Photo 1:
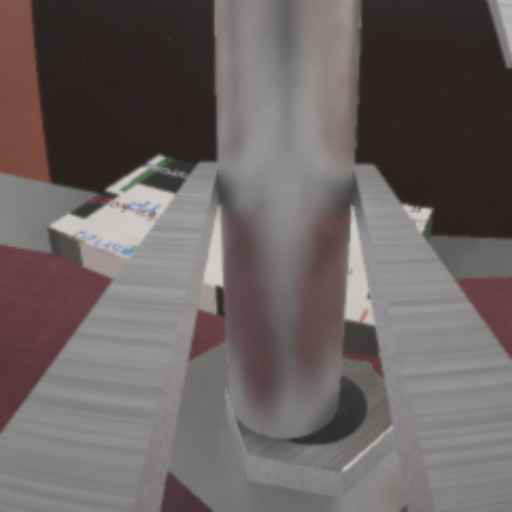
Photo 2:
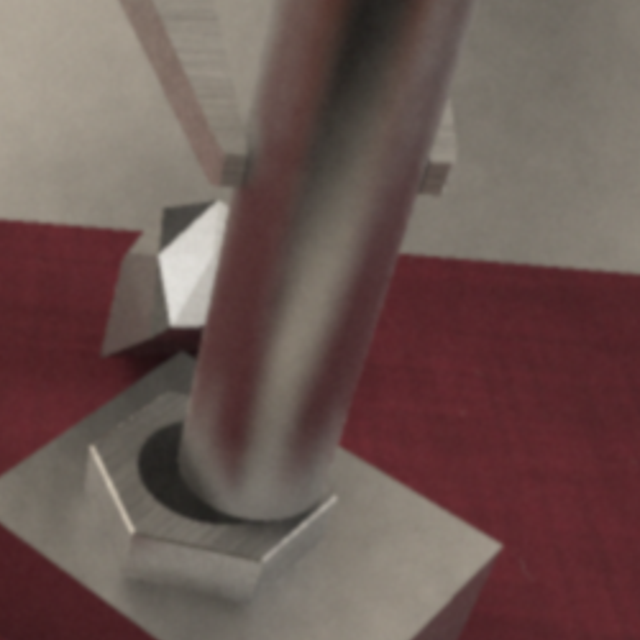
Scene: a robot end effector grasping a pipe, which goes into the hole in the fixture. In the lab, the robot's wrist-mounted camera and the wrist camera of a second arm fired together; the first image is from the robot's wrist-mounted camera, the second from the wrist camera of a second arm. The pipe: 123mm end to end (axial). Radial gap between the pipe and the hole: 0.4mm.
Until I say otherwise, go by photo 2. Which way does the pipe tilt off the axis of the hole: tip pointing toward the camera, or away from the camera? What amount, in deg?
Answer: 0°

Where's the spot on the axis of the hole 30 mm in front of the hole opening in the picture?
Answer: (245, 332)

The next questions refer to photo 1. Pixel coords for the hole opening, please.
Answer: (312, 405)

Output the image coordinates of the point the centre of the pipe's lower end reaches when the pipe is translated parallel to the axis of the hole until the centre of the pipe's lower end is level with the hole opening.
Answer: (284, 403)

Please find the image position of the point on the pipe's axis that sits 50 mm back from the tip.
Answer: (285, 224)

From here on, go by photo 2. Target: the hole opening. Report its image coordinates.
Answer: (212, 470)

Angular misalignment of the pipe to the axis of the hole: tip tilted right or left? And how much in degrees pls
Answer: 0°

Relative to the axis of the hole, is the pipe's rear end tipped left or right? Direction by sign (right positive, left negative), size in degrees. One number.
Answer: 0

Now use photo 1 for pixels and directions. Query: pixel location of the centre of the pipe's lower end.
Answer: (284, 399)

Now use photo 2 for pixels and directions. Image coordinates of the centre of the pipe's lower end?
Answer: (251, 466)

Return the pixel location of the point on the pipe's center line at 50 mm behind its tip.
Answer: (316, 218)

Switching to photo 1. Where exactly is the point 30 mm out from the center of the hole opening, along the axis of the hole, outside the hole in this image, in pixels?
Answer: (315, 312)

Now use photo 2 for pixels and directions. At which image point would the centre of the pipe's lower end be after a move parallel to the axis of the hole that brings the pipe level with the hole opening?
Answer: (249, 473)
